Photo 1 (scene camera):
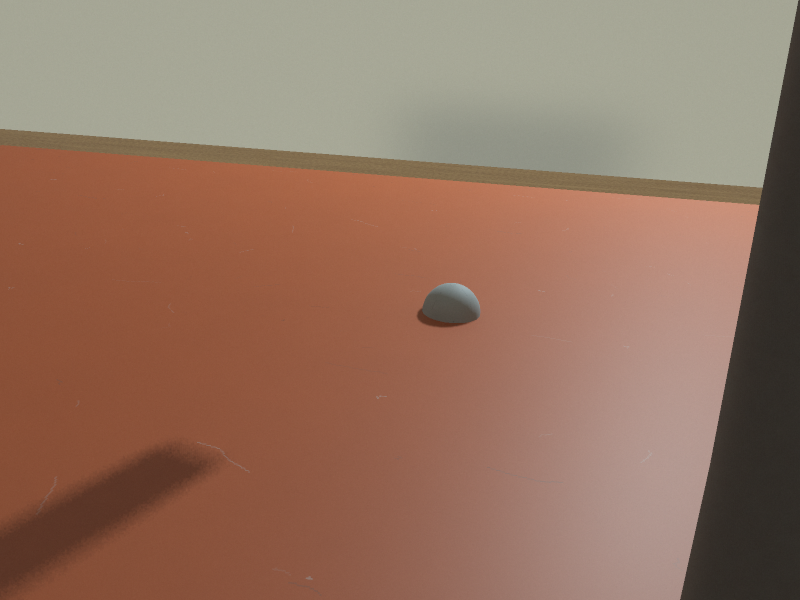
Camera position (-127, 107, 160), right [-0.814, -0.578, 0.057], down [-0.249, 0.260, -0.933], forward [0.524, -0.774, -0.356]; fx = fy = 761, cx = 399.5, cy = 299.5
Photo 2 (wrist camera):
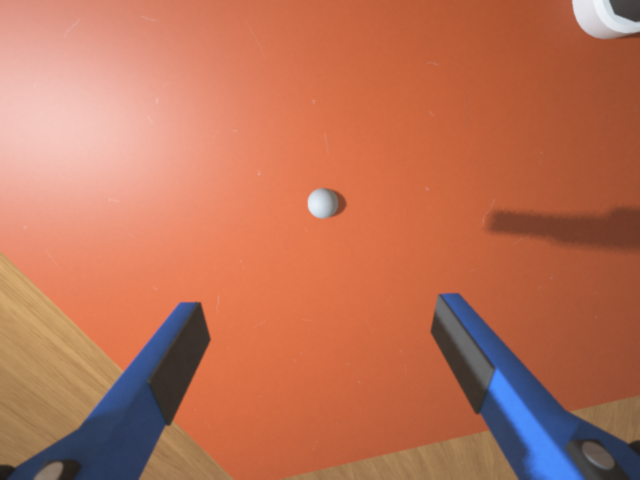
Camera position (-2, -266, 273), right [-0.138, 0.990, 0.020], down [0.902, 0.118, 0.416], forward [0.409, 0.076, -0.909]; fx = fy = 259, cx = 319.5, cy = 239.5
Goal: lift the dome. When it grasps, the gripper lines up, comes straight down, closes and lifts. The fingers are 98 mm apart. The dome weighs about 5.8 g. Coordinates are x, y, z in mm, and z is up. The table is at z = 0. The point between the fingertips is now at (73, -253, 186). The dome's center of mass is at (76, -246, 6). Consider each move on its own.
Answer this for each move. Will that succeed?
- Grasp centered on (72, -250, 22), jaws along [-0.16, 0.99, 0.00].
No
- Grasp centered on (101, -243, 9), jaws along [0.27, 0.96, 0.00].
No
